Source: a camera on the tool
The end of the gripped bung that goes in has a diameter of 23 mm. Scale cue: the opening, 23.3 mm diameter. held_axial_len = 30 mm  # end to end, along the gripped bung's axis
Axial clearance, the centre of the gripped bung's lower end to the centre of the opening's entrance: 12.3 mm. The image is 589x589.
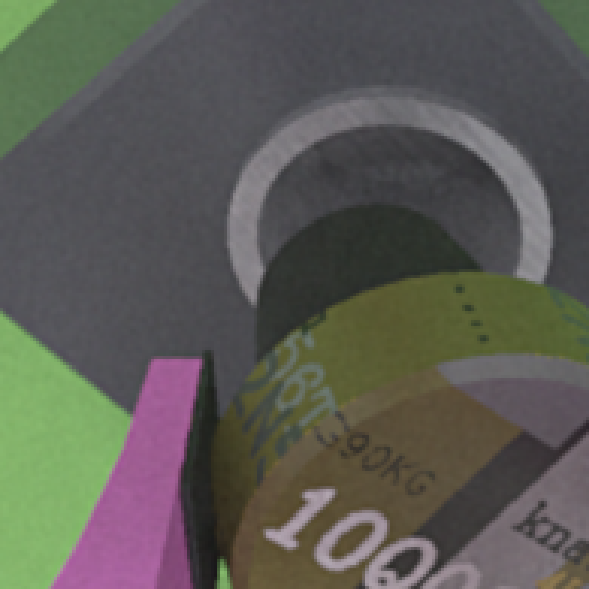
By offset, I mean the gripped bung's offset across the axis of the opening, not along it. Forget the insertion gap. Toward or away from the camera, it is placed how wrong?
Too much toward the camera

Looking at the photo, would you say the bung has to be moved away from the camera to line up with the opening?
Yes

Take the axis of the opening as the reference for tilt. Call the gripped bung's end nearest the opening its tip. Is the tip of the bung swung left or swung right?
It's swung left.

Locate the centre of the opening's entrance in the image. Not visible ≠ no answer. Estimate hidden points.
(389, 241)

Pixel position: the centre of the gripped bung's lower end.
(361, 296)

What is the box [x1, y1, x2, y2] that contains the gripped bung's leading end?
[255, 204, 465, 381]

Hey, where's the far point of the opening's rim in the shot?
(383, 348)

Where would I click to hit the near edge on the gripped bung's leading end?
(366, 205)

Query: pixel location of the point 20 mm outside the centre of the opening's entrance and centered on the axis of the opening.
(383, 380)

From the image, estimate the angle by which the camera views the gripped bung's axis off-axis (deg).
38

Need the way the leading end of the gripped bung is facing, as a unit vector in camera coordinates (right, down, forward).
[-0.27, -0.63, 0.73]

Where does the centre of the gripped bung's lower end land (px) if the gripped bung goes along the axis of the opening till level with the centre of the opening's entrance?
(367, 215)

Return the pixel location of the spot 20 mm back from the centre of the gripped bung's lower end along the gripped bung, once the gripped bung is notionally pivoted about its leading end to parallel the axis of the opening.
(351, 454)
